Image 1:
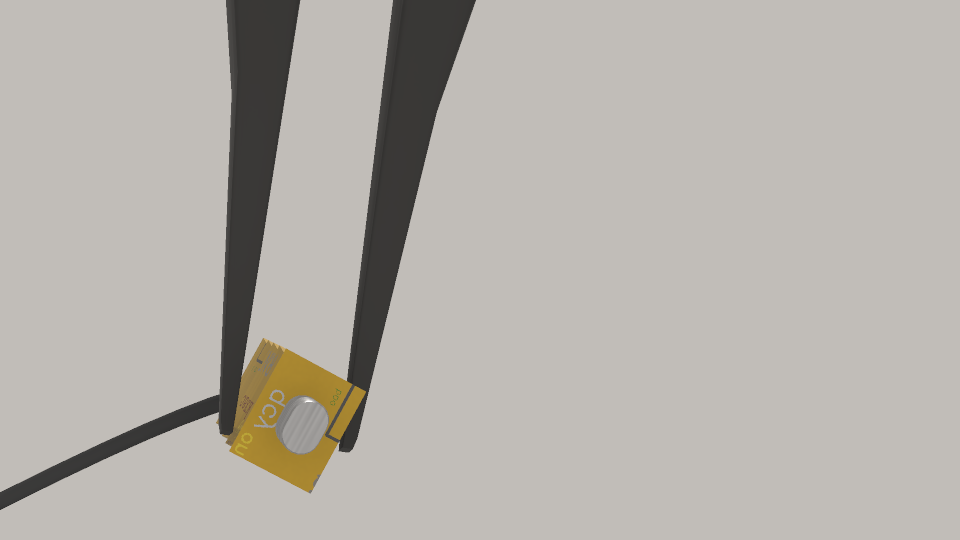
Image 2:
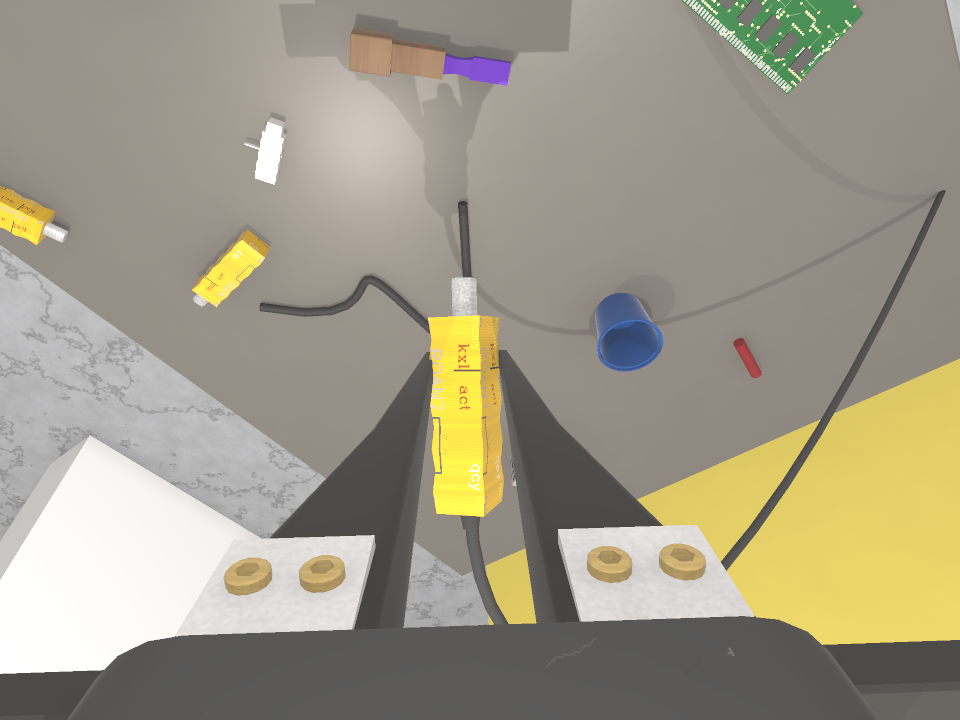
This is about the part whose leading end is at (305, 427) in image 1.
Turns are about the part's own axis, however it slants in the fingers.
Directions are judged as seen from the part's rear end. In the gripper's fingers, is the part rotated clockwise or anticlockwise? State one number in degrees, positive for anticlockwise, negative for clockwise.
+19
